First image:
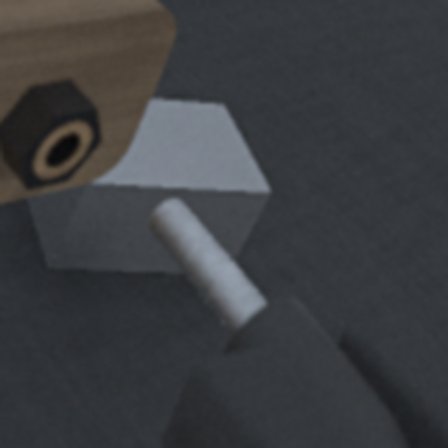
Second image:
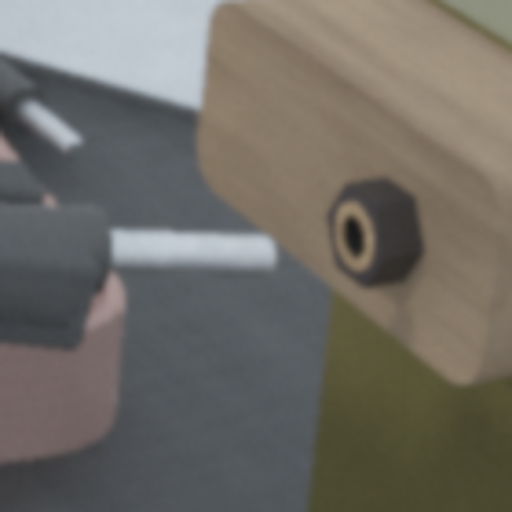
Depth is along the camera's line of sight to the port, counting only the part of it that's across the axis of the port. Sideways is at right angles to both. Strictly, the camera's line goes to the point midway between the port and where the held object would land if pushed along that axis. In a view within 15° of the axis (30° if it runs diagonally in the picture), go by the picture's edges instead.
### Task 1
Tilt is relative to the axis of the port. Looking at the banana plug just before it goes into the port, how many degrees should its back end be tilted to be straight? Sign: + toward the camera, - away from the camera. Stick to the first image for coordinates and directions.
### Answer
-11°
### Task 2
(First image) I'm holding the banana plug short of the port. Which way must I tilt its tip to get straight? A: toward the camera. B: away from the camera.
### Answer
A
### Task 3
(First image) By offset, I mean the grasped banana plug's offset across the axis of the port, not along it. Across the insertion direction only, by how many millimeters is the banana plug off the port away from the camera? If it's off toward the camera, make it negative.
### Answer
+1.9 mm
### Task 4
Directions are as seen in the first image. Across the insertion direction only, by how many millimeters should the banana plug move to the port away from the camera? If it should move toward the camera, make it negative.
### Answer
-1.9 mm
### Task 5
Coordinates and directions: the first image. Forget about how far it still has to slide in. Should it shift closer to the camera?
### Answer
Yes
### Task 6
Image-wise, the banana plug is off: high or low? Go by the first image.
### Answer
High
